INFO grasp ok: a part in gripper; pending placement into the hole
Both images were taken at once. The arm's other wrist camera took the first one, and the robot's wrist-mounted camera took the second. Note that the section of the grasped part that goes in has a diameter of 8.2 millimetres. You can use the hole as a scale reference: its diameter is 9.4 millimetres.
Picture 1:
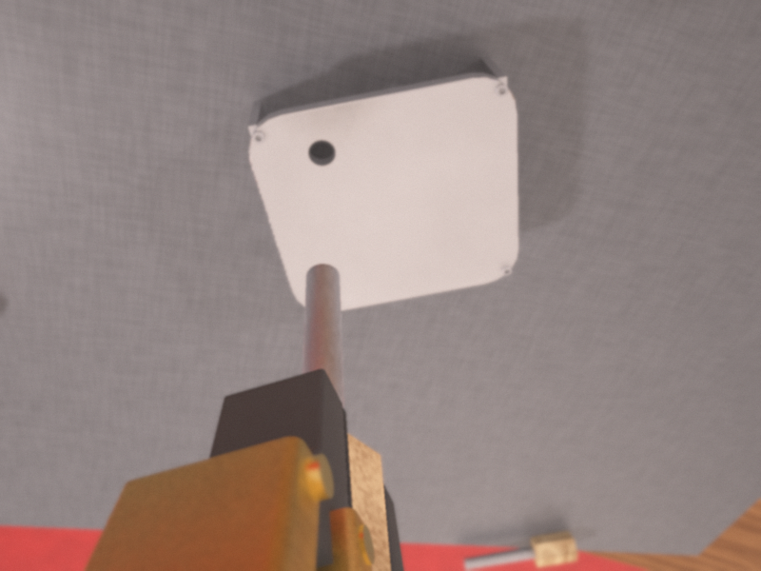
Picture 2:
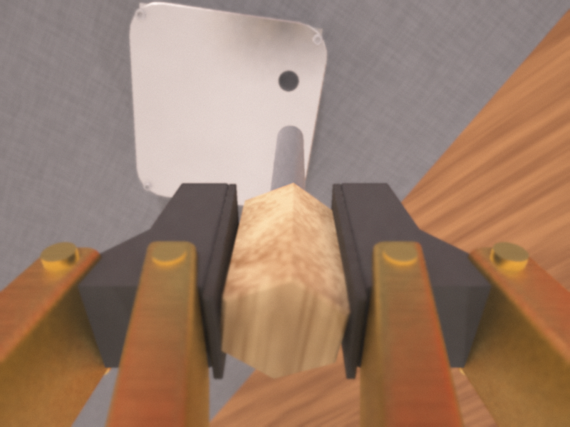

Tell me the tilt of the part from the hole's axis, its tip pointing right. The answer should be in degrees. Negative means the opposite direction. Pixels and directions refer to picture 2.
+1
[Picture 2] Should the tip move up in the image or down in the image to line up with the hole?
down
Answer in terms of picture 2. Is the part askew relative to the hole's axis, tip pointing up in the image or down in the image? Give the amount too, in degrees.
down, 2°
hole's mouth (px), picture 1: [322, 153]
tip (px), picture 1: [323, 277]
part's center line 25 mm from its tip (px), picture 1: [322, 350]
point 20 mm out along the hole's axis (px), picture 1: [323, 179]
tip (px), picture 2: [290, 138]
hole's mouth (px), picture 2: [288, 81]
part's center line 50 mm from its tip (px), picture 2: [286, 222]
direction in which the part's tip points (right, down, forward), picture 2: [0.03, -0.50, 0.87]
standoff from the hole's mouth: 71.2 mm
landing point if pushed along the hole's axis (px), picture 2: [288, 78]
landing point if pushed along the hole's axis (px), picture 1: [318, 154]
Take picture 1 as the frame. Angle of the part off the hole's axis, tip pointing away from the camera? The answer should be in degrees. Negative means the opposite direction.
-2
